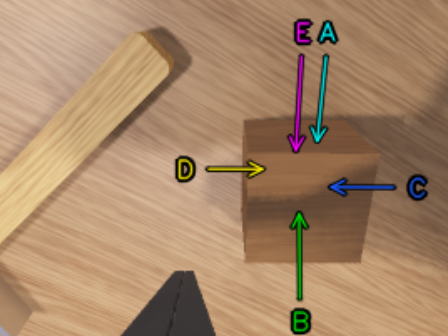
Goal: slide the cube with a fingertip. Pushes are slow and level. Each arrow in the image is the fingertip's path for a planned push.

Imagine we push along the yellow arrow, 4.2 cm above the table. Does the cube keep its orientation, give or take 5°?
No
